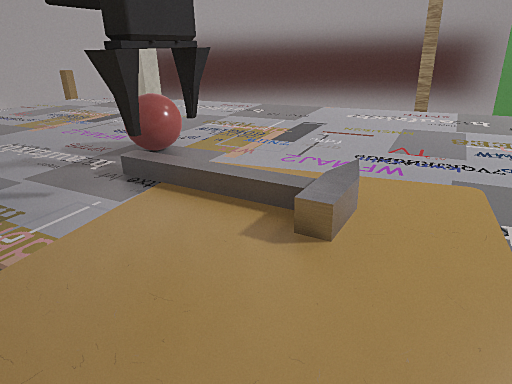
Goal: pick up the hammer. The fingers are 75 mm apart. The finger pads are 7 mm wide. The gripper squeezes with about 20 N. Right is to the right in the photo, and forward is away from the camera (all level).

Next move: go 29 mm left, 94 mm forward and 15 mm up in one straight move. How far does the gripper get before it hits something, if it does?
All the way
